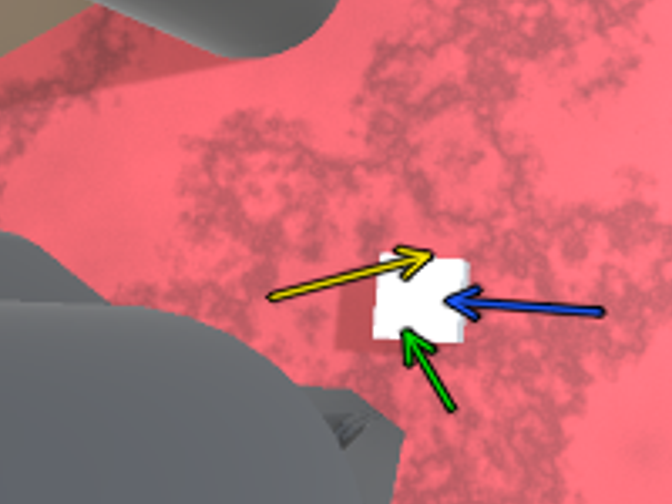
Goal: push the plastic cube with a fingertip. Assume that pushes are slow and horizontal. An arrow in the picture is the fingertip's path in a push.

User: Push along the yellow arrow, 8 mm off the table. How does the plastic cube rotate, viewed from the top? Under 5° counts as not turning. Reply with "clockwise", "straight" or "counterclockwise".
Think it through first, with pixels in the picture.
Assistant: The push goes from (271, 297) to (427, 256).
In the picture, it goes mostly right.
The center of mass is at (423, 299).
The push's line passes above the center of mass.
Pushing right, above the center of mass, turns it clockwise.
Answer: clockwise
